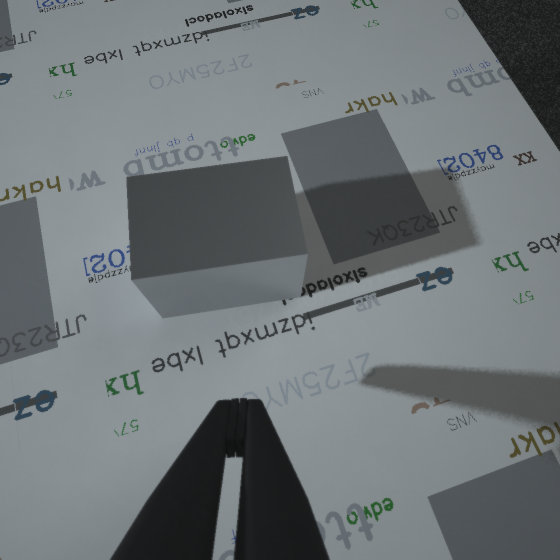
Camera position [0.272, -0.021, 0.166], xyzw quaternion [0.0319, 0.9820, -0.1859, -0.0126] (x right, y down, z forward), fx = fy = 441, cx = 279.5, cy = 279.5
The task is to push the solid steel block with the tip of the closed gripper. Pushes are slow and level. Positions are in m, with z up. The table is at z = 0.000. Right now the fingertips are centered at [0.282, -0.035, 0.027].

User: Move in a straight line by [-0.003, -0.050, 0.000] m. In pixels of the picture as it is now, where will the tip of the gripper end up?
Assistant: [243, 256]

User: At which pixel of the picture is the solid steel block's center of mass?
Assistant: [221, 242]

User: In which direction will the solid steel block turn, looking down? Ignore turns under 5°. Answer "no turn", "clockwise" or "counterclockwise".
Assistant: counterclockwise

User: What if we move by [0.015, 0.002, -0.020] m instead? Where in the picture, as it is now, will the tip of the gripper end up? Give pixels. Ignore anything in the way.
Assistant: [201, 421]

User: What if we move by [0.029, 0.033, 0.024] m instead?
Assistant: [106, 556]

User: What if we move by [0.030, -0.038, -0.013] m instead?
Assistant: [154, 306]

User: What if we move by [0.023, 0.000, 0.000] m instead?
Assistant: [162, 413]

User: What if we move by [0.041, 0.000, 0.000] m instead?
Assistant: [103, 415]
